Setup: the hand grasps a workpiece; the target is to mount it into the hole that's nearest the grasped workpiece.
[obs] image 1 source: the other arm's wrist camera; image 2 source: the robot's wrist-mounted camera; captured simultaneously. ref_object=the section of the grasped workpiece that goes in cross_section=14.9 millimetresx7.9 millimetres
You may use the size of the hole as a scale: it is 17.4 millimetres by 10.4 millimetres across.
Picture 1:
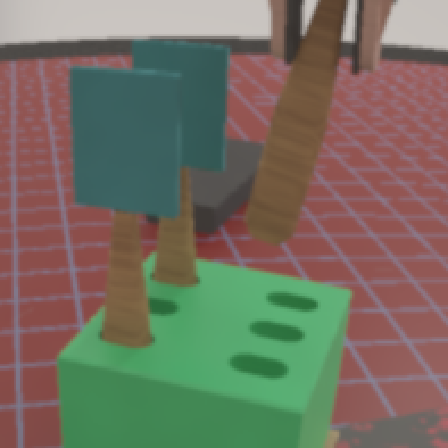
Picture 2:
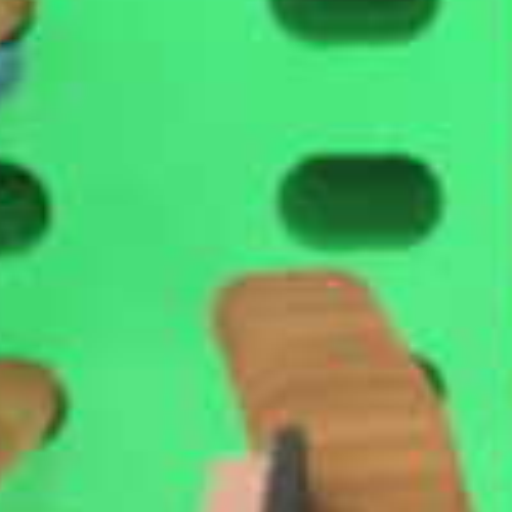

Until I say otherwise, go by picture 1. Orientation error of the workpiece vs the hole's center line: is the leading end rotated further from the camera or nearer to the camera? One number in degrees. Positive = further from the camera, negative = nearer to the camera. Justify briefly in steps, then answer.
If it were straight, the workpiece would be seen about 66° from end-on
It's seen about 64° from end-on
Its tail end leans 66 - 64 = 2° nearer to the camera, so its leading end points further from the camera
Answer: 2

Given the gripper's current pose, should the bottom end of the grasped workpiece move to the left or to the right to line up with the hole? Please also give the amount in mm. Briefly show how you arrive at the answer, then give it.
Leading end at (265, 238), hole at (276, 331)
Gap along the axis ≈ 30.8 mm
Pushed straight in, it lands at (257, 330)
Its miss has a component of 19.2 px to the left
Scale that way ≈ 3.28 px/mm
Offset = 19.2 / 3.28 = 5.9 mm
Answer: 5.9 mm right

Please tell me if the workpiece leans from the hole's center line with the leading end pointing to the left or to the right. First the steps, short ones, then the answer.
Leading end at (265, 238)
50 mm back along its center line: (312, 76)
If it were straight, that would be at (278, 68)
The difference has a component of 34.9 px to the right
At about 3.86 px/mm, that's 34.9 / 3.86 = 9.0 mm
Its tail end leans asin(9.0 / 50) = 10° that way, so its leading end points to the left
Answer: Left

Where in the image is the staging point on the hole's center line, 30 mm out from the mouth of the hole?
(285, 241)

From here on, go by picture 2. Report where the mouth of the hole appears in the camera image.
(360, 202)

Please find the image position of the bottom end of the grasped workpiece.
(288, 300)

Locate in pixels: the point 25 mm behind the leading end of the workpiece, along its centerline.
(327, 383)

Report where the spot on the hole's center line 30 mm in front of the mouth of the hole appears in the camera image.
(349, 275)

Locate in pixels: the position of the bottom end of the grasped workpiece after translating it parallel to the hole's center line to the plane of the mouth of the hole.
(307, 223)
